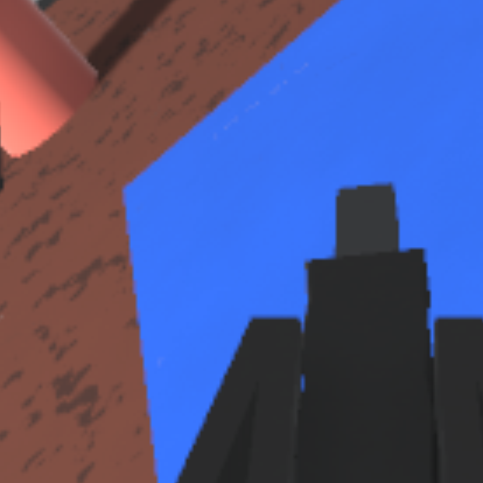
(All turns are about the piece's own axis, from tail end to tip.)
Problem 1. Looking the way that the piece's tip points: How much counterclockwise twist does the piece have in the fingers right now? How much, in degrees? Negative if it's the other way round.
+7
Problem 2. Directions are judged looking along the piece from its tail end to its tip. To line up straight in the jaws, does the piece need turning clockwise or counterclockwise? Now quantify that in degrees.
7° clockwise
